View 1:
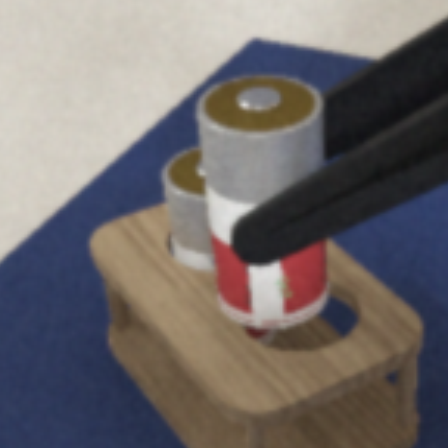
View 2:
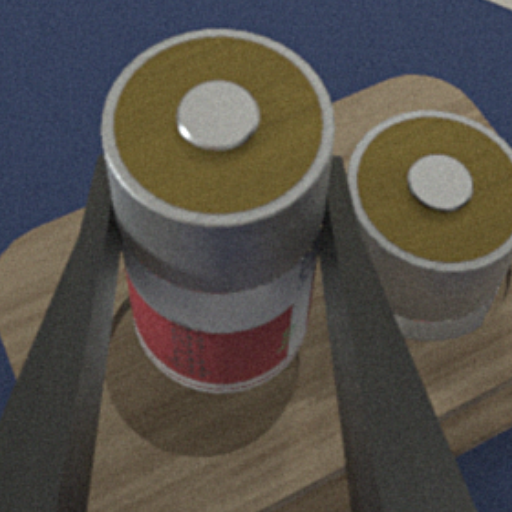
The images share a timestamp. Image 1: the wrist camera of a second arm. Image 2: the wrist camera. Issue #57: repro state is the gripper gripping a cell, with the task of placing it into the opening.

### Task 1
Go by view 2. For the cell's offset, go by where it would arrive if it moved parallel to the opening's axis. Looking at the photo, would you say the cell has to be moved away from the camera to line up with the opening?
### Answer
No
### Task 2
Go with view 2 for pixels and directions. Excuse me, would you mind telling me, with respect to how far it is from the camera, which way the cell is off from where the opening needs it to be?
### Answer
Too far from the camera
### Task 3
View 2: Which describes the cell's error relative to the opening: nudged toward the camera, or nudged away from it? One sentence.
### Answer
It's nudged away from the camera.
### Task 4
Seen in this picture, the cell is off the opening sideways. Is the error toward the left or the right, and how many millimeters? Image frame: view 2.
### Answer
Toward the right, 3.1 mm
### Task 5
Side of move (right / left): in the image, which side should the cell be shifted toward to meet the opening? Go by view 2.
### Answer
Left
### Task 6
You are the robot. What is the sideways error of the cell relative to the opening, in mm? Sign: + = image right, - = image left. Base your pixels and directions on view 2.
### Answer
+3.1 mm
